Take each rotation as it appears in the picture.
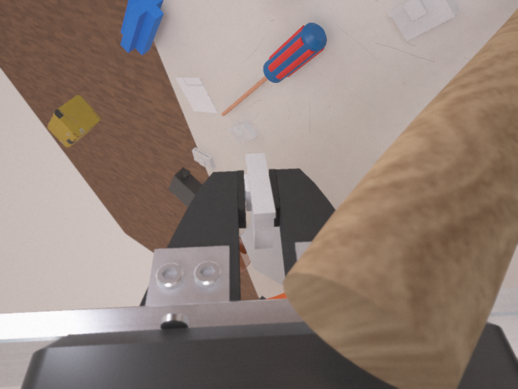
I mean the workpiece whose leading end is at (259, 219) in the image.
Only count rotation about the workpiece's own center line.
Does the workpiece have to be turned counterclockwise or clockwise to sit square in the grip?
clockwise
